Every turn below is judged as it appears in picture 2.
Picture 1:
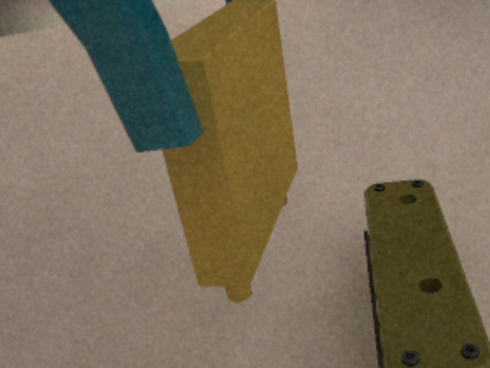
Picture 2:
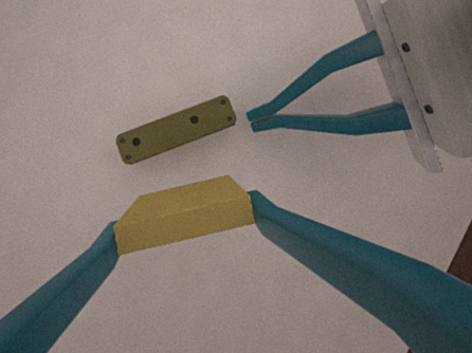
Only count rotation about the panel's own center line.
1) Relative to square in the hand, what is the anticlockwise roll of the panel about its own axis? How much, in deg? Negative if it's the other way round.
+1
